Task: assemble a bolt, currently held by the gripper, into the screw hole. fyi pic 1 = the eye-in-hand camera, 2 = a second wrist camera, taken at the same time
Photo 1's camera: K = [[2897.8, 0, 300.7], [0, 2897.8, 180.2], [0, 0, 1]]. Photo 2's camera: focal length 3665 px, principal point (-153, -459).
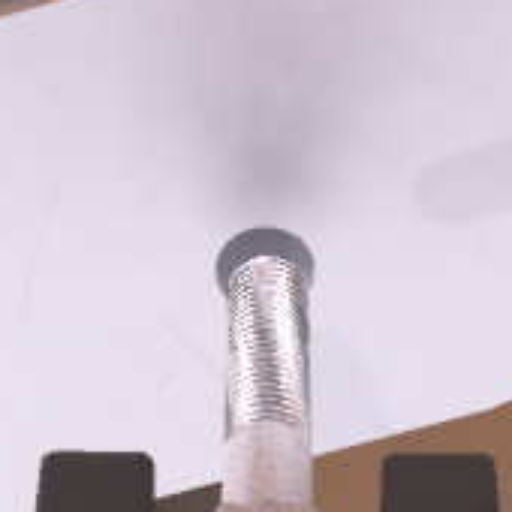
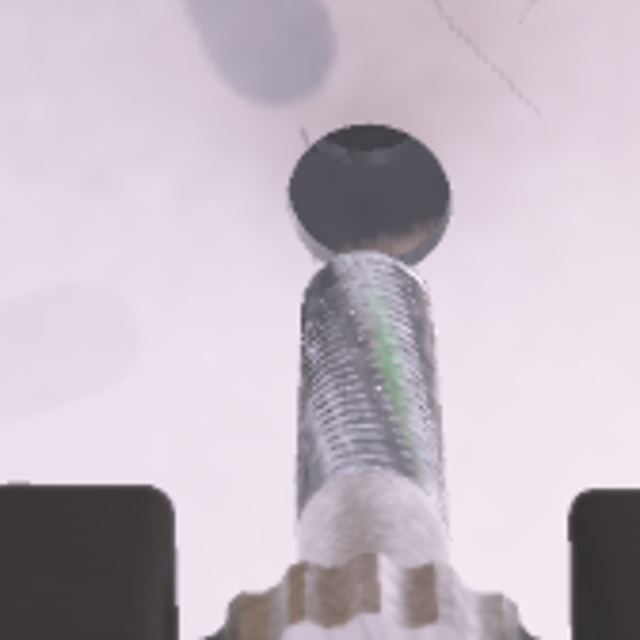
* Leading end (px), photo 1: (268, 290)
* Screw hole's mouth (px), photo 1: (265, 271)
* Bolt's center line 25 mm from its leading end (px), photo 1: (267, 479)
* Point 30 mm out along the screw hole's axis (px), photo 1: (262, 492)
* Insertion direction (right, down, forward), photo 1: [-0.01, -0.46, 0.89]
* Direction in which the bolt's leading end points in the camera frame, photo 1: [-0.01, -0.46, 0.89]
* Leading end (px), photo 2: (367, 310)
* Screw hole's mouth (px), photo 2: (369, 201)
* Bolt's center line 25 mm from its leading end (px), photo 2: (372, 571)
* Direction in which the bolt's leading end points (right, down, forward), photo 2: [0.13, -0.19, 0.97]
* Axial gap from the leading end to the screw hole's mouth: 7 mm
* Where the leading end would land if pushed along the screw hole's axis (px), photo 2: (365, 249)
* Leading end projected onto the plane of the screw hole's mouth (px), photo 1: (268, 243)
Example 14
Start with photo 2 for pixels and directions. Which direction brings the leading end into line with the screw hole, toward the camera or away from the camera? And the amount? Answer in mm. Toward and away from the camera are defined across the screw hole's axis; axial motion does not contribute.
Toward, 2 mm
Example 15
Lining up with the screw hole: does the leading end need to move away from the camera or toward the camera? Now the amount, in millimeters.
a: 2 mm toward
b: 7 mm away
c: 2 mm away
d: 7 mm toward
a
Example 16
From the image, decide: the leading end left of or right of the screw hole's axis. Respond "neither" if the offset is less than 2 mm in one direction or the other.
neither
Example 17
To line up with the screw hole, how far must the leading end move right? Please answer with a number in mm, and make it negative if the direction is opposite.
0
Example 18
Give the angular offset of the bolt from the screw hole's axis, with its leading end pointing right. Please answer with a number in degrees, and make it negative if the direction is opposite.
0
